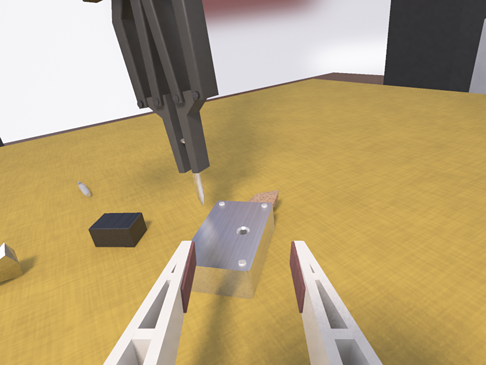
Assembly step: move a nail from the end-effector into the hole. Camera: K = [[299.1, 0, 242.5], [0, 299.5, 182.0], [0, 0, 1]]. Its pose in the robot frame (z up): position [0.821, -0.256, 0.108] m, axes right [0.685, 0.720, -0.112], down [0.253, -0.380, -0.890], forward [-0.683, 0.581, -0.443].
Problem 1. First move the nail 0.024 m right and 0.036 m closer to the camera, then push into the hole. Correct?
Yes. It's already straight, so go ahead.

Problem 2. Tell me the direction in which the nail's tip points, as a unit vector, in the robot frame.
[0.00, 0.01, -1.00]

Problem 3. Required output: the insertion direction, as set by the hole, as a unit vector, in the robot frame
[0.00, 0.00, -1.00]

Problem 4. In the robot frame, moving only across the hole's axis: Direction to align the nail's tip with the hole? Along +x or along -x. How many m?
0.044 m +x

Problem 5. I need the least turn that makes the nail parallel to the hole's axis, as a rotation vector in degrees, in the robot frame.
[0, 0, 0]
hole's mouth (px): [243, 230]
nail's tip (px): [202, 206]
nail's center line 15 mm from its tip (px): [199, 188]
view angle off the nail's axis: 60 deg
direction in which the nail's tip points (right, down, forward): [0.11, 0.89, 0.45]

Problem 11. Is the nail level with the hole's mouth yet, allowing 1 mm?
no
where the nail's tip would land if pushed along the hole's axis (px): [203, 209]
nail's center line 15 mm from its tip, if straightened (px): [199, 188]
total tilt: 0 deg
